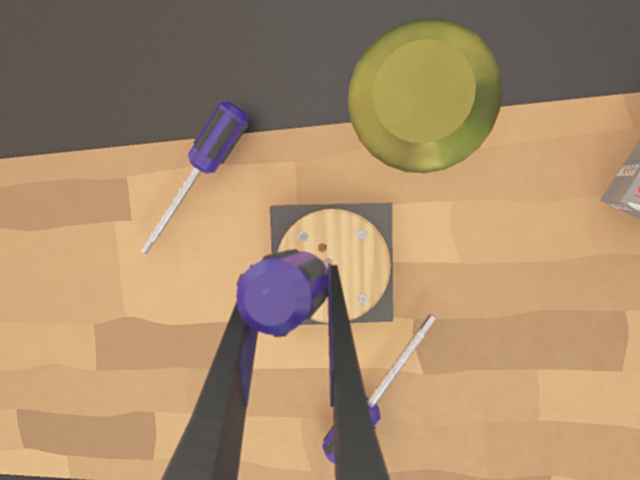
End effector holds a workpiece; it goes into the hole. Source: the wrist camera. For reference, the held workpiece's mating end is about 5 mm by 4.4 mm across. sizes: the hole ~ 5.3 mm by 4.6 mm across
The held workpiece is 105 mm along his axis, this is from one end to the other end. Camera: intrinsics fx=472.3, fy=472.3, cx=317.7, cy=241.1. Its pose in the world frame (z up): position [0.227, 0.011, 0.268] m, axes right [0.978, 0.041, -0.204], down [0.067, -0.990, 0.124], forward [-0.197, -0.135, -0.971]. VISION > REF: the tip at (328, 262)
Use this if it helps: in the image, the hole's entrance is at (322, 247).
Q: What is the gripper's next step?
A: Tilt the workpiece's back end 11° right and 5° toward the bottom of the picture, pivoting on its tip. Shift the workpiece 0.0005 m left and 0.0015 m toward the top of the picture. Then slide it straight in.

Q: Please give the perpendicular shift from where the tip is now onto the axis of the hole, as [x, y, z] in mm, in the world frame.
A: [-0.6, 1.4, 0.1]

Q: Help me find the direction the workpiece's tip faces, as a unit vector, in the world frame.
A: [-0.05, -0.09, -0.99]

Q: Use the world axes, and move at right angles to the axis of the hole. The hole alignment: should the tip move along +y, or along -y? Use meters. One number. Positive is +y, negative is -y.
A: 0.0014

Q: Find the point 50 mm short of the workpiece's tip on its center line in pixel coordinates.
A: (309, 274)

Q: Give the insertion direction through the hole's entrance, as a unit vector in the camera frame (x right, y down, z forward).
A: [-0.04, -0.12, 0.99]

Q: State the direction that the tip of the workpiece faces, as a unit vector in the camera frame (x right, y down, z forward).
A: [0.15, -0.04, 0.99]

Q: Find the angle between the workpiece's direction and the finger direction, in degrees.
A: 33°

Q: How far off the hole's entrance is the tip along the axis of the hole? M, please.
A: Can't tell exactly from nearly end-on: probably 0.0190 to 0.0460 m. A look from the side would settle it.

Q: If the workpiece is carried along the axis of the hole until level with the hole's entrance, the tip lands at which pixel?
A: (323, 250)

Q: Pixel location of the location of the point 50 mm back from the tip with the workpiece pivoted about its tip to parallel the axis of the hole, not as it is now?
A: (337, 286)
